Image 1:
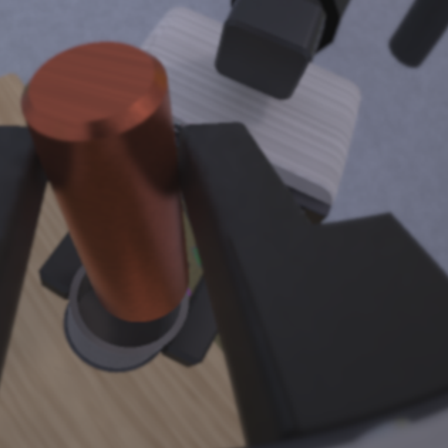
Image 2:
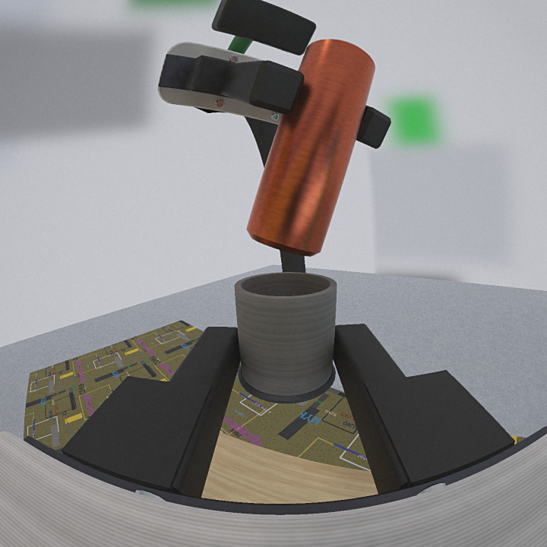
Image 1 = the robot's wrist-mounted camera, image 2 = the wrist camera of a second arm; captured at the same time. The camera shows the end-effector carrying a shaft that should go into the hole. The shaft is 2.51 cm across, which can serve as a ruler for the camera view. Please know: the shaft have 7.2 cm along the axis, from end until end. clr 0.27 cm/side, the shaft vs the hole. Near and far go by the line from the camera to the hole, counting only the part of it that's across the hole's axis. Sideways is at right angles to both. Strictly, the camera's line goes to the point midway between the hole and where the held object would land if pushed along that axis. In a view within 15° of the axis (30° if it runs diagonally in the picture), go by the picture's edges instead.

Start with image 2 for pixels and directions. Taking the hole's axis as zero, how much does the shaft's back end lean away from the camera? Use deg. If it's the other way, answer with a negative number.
-1.9
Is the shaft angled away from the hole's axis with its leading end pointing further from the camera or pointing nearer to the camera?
further
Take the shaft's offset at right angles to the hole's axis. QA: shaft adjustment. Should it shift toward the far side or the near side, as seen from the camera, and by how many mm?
Far side, 1.8 mm
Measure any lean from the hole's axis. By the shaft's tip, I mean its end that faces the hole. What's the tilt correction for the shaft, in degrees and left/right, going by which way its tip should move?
18.2° right
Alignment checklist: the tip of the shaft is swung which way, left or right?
left
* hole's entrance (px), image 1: [129, 298]
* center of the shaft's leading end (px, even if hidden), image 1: [142, 283]
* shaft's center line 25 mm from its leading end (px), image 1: [130, 234]
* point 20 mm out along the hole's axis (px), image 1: [139, 278]
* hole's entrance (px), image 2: [285, 282]
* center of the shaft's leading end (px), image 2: [281, 245]
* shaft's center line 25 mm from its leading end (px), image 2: [304, 171]
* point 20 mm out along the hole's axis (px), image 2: [284, 223]
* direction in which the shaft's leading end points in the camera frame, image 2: [-0.29, 0.93, 0.24]
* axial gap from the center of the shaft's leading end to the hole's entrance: 0.0130 m
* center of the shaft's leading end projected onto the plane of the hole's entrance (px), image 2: [282, 284]
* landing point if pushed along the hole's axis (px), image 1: [135, 295]
